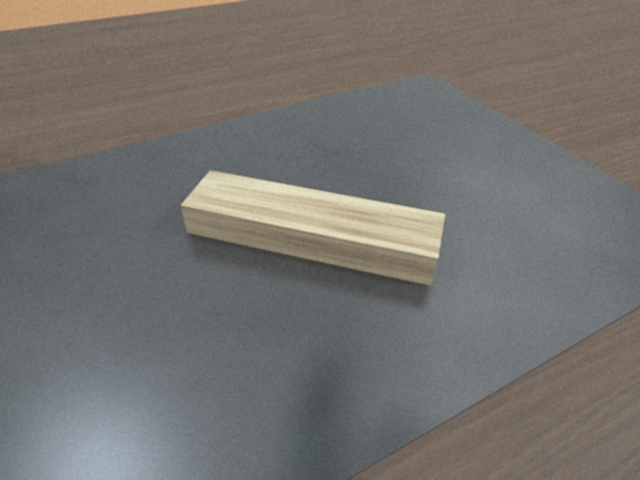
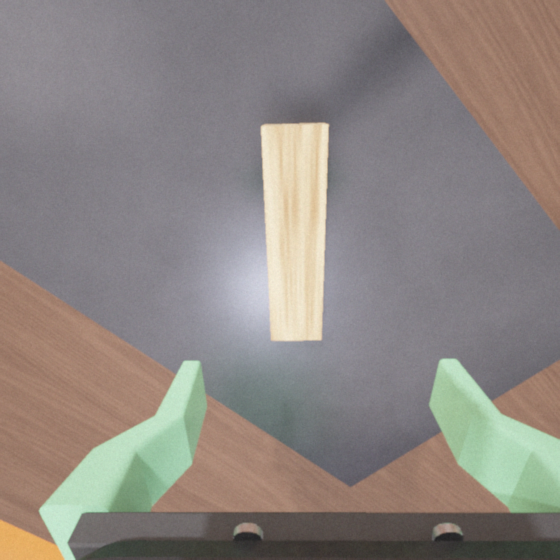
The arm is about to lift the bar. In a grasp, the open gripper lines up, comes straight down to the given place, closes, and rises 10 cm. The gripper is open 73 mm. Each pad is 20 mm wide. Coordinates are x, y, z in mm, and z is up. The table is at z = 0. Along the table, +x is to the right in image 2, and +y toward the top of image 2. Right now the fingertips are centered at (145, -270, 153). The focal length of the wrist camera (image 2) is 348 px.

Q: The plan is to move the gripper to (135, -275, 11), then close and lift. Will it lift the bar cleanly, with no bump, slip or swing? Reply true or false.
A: true

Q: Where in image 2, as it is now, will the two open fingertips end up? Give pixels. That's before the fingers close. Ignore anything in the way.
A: (232, 244) and (338, 243)

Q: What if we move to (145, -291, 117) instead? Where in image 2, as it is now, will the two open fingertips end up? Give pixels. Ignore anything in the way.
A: (225, 363) and (392, 362)

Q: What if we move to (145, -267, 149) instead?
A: (206, 369) and (430, 368)
